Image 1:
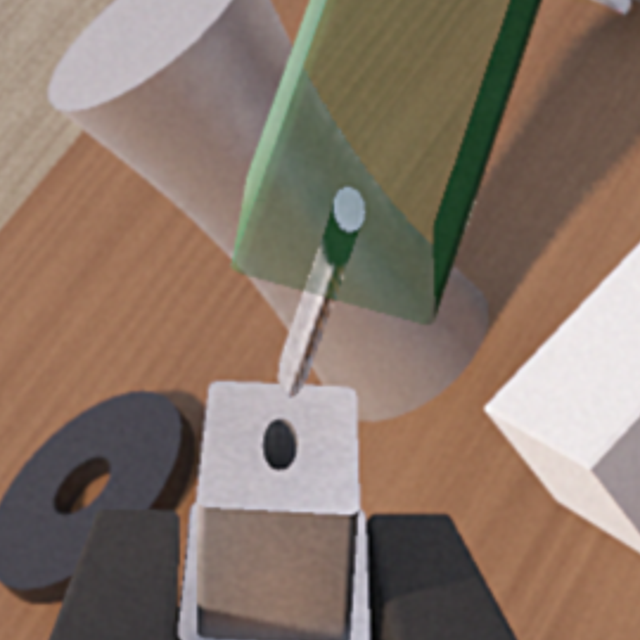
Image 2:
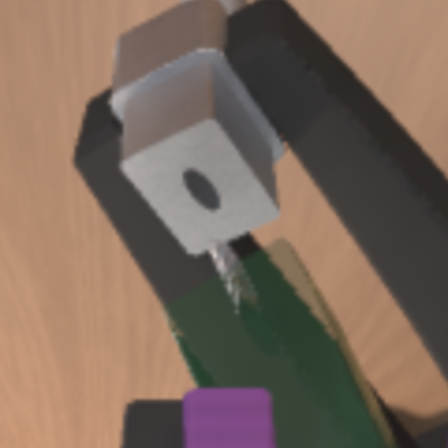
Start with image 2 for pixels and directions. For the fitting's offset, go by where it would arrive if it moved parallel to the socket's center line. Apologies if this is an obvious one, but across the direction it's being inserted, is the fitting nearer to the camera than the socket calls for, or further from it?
further

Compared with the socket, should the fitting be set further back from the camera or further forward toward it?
Further forward

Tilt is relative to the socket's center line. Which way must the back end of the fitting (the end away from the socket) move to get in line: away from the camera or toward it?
Away from the camera

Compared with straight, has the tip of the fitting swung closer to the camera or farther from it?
farther

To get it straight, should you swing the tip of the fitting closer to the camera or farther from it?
closer

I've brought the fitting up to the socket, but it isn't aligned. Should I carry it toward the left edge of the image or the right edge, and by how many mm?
The left edge, 2.0 mm

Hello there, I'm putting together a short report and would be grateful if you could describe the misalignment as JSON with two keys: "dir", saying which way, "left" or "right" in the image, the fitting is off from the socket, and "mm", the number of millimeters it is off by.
{"dir": "right", "mm": 2.0}

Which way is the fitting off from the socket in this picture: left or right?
right

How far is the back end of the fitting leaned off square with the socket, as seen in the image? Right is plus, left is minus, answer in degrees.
13°

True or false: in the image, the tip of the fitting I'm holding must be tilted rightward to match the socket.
True

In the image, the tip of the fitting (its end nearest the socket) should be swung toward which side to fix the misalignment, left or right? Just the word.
right
